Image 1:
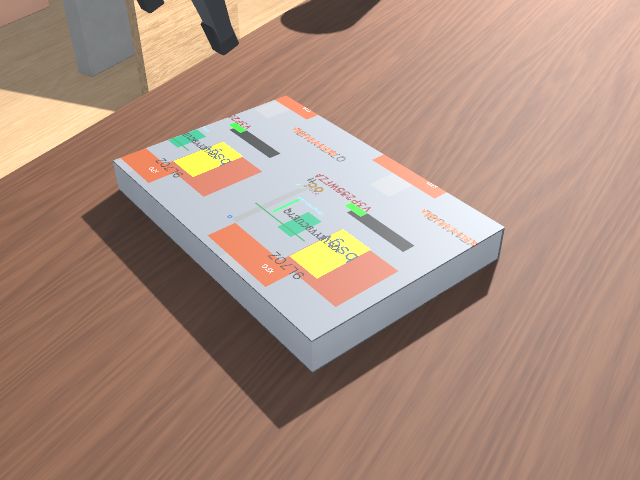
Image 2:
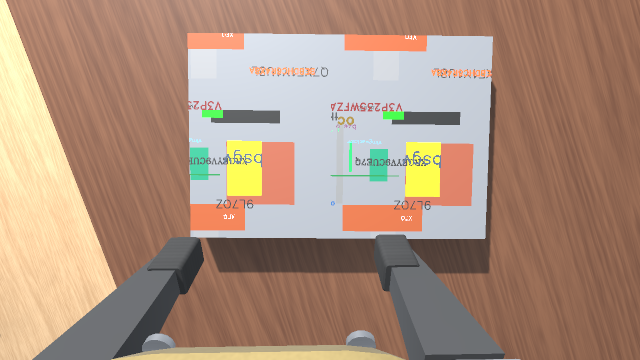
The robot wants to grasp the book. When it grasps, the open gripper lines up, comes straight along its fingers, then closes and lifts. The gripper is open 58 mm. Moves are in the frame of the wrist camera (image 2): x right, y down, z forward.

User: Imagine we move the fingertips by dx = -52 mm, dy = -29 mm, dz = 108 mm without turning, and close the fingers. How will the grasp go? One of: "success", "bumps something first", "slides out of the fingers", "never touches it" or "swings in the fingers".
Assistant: bumps something first

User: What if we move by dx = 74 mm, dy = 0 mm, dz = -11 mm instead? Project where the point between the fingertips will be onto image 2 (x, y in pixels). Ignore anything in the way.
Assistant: (529, 256)

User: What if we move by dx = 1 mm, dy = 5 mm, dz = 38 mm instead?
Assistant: (298, 240)

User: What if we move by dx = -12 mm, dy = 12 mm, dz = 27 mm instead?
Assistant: (266, 261)

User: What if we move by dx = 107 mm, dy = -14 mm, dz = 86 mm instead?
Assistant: (475, 194)

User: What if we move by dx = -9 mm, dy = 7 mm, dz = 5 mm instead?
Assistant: (265, 263)

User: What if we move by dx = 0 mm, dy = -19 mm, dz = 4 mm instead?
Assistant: (289, 190)

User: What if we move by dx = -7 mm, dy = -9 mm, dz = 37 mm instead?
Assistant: (281, 211)

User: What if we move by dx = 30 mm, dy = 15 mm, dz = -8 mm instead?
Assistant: (381, 301)
